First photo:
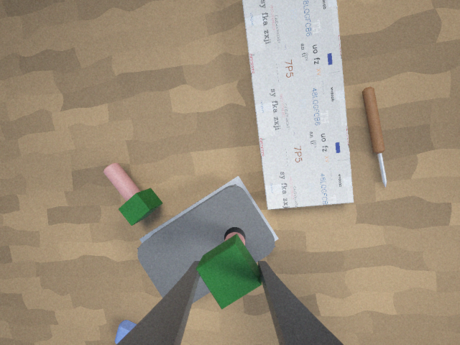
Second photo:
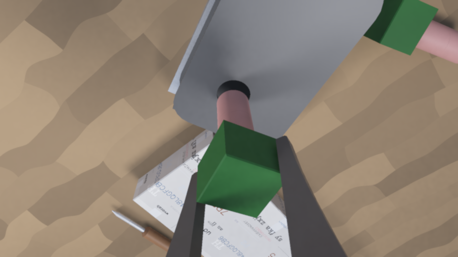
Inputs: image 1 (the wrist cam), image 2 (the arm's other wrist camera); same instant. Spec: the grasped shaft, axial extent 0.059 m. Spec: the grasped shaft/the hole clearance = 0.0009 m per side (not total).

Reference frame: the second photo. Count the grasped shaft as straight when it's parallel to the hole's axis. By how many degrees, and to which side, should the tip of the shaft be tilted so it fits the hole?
4° to the right
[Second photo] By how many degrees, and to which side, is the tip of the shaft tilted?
4° to the left
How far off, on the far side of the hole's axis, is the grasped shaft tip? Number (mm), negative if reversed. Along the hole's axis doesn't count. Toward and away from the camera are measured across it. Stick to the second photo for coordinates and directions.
-0.7
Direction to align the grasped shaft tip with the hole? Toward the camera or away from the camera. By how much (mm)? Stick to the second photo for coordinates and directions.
Away, 0.7 mm
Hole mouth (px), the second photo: x=233, y=94
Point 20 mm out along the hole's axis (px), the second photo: x=233, y=117
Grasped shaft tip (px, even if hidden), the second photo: x=232, y=102
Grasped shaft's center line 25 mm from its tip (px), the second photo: x=236, y=132
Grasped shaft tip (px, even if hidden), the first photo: x=235, y=241
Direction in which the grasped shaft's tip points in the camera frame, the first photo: [0.08, 0.00, 1.00]
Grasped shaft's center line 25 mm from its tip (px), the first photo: x=232, y=253
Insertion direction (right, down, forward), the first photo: [0.00, 0.00, 1.00]
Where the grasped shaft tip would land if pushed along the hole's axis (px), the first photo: x=234, y=238
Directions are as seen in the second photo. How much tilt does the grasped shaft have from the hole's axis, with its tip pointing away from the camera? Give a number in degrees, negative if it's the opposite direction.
+2
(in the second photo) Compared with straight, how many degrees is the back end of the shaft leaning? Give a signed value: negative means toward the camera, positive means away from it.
-2°
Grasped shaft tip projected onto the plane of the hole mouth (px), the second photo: x=232, y=93
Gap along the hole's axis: 8.6 mm
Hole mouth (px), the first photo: x=234, y=237
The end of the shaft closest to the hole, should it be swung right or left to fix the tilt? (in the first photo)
It should be swung left.
